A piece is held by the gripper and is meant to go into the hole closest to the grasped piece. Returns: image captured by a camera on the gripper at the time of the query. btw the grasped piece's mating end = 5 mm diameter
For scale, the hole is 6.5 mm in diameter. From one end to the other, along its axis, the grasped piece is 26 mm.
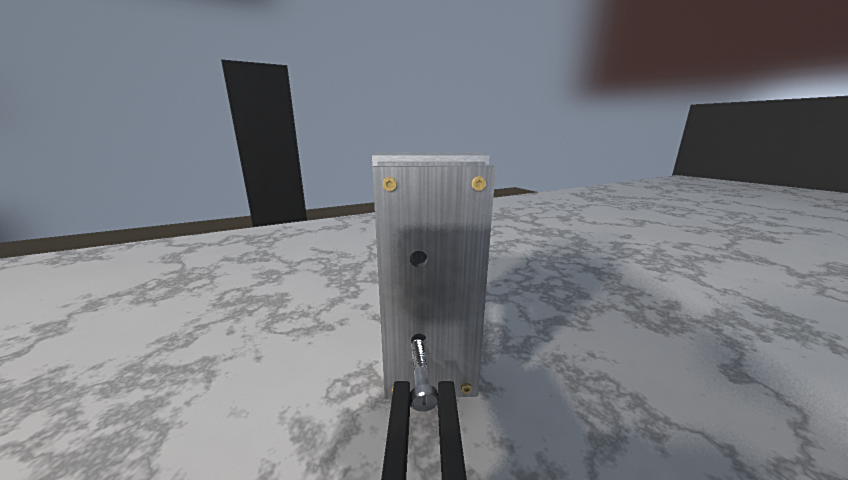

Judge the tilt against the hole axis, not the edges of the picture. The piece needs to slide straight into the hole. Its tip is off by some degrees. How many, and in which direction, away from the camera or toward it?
8 degrees, toward the camera.
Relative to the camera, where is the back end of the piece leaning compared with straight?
Away from the camera
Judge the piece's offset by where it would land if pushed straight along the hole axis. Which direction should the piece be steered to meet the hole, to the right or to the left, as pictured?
It should be steered to the right.
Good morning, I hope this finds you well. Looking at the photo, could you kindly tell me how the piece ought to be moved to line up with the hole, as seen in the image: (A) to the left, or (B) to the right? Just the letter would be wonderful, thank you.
B
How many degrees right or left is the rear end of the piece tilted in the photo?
4° right.
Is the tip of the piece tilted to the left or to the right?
The tip is tilted to the left.
